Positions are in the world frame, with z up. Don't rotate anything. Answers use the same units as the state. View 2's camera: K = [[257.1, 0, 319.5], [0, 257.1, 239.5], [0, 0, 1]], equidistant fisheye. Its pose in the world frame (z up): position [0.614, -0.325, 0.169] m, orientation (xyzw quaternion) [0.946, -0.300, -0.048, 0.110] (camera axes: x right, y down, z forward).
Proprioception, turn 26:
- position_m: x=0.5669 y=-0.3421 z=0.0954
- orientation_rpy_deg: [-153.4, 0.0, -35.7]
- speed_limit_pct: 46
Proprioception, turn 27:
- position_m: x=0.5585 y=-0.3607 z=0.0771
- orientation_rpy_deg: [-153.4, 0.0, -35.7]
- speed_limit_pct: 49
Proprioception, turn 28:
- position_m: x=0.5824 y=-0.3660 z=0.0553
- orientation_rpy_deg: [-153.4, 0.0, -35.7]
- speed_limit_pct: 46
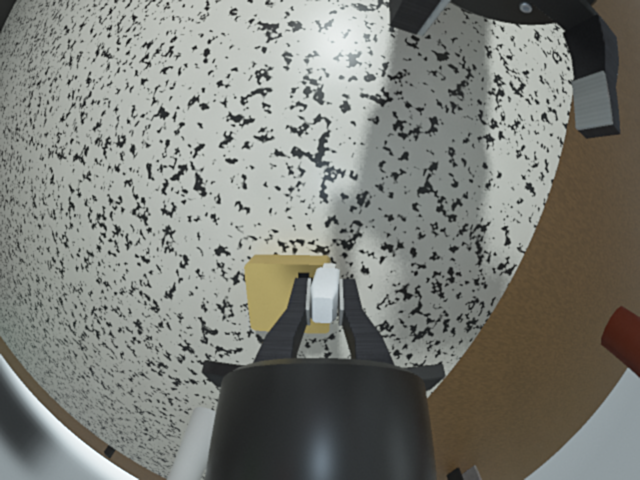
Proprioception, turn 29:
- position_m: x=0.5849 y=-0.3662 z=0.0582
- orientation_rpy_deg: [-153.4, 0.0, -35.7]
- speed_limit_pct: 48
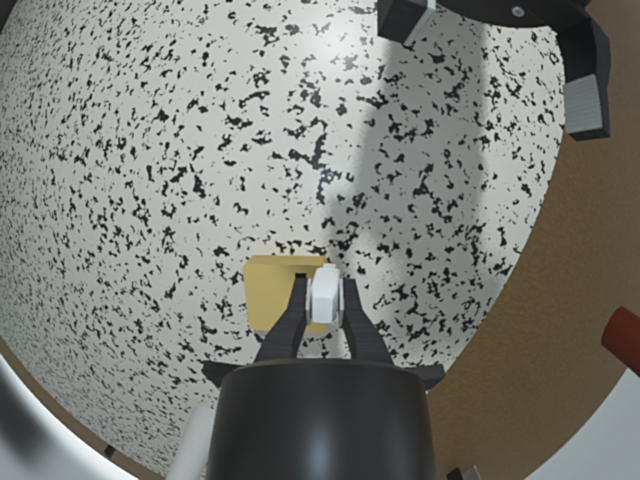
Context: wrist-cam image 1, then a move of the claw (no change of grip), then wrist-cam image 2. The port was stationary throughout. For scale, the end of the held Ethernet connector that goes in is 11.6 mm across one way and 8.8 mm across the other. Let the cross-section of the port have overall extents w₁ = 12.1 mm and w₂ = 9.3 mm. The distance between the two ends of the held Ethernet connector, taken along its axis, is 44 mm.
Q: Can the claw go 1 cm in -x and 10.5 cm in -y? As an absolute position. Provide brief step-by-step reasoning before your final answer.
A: Now at x=0.5849 y=-0.3662 z=0.0582
Move by x=-0.0100 y=-0.1050 z=0.0000
x: 0.5849 - 0.0100 = 0.5749
y: -0.3662 - 0.1050 = -0.4712
z: 0.0582 + 0.0000 = 0.0582
Answer: x=0.5749 y=-0.4712 z=0.0582
